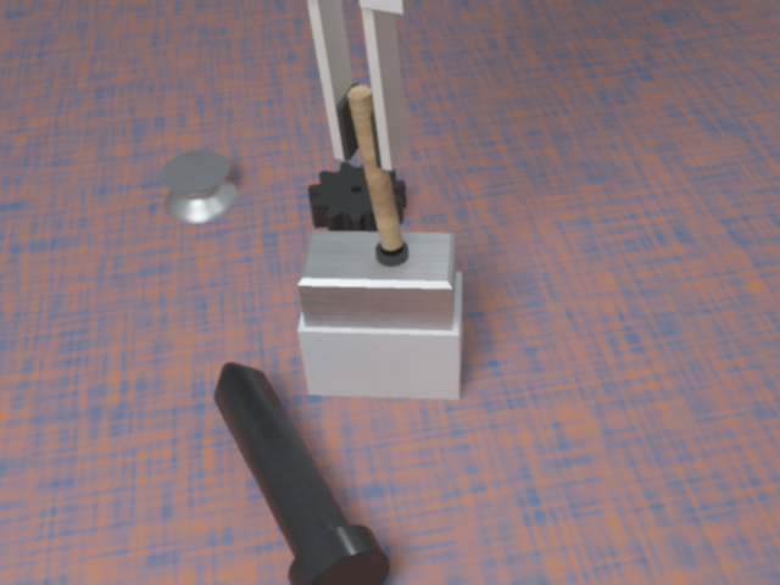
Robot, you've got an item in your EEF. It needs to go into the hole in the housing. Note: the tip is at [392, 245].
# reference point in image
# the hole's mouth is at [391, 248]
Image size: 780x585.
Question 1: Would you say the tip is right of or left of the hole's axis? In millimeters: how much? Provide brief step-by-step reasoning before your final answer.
Tip at [392, 245], hole at [391, 248]
Gap along the axis ≈ 0.5 mm
Pushed straight in, it lands at [393, 246]
Its miss has a component of 1.4 px right
Scale that way ≈ 2.69 px/mm
Offset = 1.4 / 2.69 = 0.5 mm
=> right, 0.5 mm

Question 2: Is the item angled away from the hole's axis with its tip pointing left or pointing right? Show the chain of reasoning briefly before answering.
Tip at [392, 245]
50 mm back along its center line: [367, 130]
If it were straight, that would be at [385, 133]
The difference has a component of 17.2 px left
At about 2.97 px/mm, that's 17.2 / 2.97 = 5.8 mm
Its top leans asin(5.8 / 50) = 7° that way, so its tip points right
=> right

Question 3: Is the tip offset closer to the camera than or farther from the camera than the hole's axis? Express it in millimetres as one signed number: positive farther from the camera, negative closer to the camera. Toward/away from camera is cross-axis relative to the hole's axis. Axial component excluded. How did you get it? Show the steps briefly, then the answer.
Tip at [392, 245], hole at [391, 248]
Gap along the axis ≈ 0.5 mm
Pushed straight in, it lands at [393, 246]
Its miss has a component of 2.1 px farther from the camera
Scale that way ≈ 1.77 px/mm
Offset = 2.1 / 1.77 = 1.2 mm
=> 1.2

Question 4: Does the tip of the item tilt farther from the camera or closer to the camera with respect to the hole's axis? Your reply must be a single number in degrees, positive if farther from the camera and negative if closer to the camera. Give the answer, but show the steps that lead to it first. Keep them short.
Tip at [392, 245]
50 mm back along its center line: [367, 130]
If it were straight, that would be at [385, 133]
The difference has a component of 5.4 px farther from the camera
At about 1.69 px/mm, that's 5.4 / 1.69 = 3.2 mm
Its top leans asin(3.2 / 50) = 4° that way, so its tip points closer to the camera
=> -4
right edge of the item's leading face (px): [400, 244]
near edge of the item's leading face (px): [393, 250]
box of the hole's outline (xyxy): [380, 241, 403, 256]
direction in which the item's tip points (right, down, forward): [0.17, 0.75, 0.64]
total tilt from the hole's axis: 8°
